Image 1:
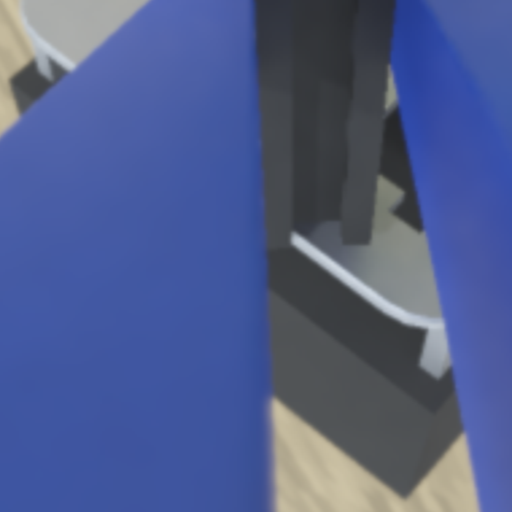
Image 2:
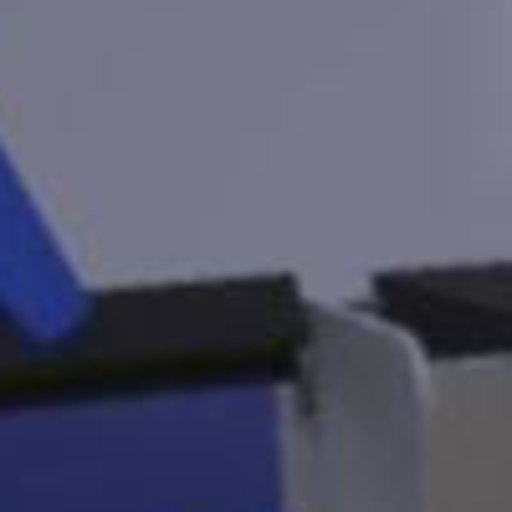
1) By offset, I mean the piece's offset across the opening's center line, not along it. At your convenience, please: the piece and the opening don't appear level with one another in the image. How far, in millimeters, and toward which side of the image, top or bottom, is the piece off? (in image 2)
Toward the top, 11.2 mm
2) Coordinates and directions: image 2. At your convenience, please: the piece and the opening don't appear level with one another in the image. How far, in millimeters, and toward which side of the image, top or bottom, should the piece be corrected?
Toward the bottom, 11.2 mm
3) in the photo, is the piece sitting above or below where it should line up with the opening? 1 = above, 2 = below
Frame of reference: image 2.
1
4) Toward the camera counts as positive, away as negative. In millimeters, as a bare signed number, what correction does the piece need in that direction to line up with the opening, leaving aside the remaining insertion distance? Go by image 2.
-6.6
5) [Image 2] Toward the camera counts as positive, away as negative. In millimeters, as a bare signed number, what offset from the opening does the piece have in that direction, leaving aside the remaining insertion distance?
6.6
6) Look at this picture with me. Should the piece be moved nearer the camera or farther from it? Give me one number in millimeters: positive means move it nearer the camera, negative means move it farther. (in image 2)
-6.6 mm
